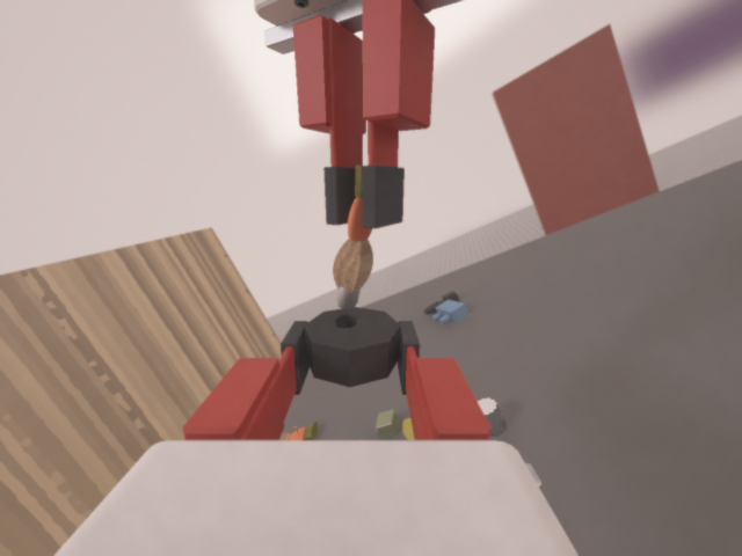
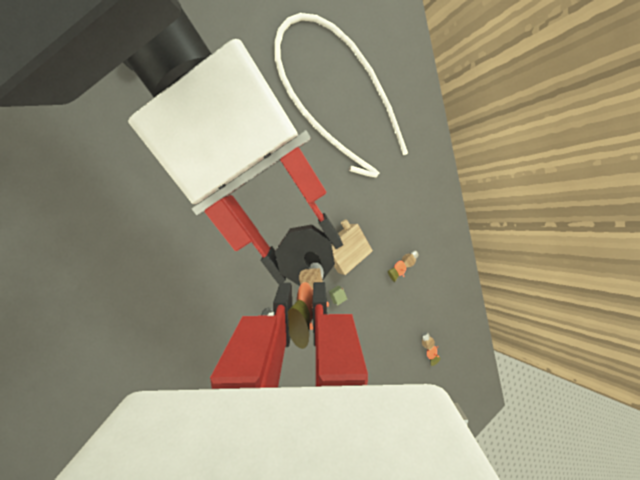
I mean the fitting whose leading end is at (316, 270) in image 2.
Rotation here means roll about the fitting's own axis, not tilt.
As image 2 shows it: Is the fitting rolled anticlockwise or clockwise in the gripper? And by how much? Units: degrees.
anticlockwise, 9.8 deg

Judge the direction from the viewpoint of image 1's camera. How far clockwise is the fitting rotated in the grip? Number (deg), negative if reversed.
-9.8

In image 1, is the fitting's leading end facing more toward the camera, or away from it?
away
